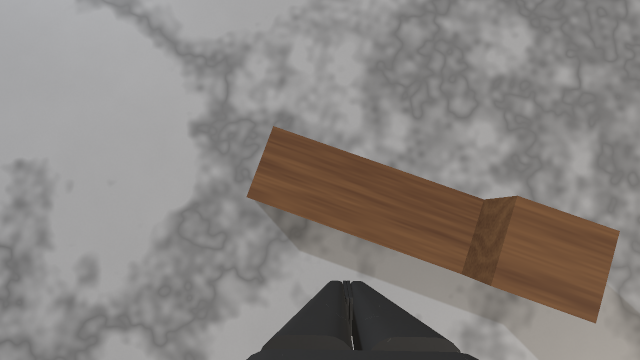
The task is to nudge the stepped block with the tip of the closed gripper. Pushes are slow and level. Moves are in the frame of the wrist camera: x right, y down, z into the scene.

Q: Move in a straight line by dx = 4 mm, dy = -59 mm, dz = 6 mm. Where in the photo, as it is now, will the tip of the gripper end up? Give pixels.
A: (352, 172)

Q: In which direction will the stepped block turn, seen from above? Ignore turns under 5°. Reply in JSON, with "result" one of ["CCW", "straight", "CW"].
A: {"result": "CW"}
